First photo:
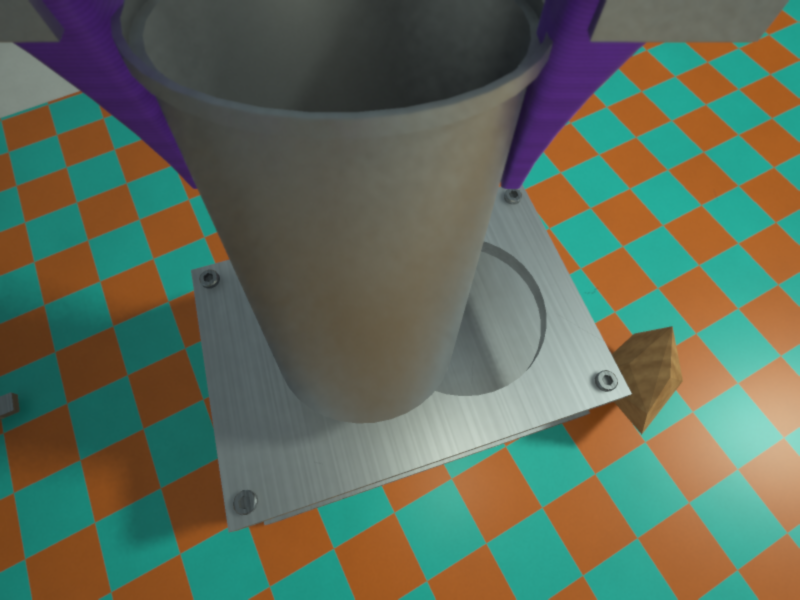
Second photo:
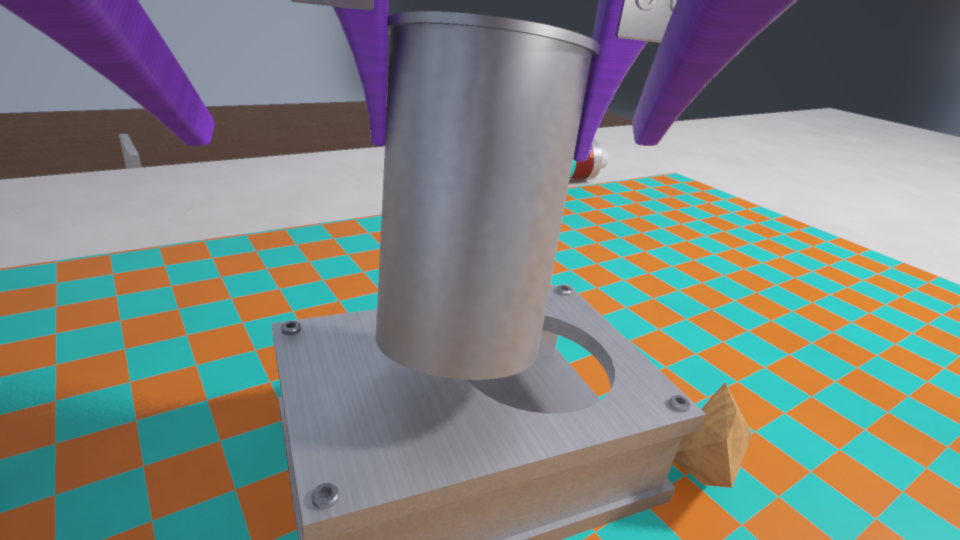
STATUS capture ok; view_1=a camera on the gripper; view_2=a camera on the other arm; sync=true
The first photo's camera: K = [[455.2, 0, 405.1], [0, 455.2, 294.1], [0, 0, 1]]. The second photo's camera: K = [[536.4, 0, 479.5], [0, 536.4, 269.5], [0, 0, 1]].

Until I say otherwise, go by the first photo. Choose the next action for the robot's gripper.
Swing the held pot's top 12.7 deg closer to the camera, pivoting on its tip. Shift the held pot 26 mm right and 16 mm farther from the camera. Then guide it straight in.
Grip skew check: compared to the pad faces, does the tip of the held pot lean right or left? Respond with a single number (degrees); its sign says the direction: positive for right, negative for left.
-2.0
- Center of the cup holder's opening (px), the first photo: x=460, y=310
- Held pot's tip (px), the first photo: x=365, y=339
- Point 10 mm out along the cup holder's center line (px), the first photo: x=464, y=297
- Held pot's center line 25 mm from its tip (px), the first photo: x=361, y=279
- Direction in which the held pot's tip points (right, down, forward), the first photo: [-0.03, 0.60, 0.80]
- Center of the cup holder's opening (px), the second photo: x=534, y=356
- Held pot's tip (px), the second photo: x=457, y=341
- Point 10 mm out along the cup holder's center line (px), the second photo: x=539, y=331
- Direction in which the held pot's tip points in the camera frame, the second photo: [-0.12, 0.96, 0.27]
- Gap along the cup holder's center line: 16 mm
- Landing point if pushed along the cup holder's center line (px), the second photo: x=452, y=384
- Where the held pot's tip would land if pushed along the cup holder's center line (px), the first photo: x=370, y=356
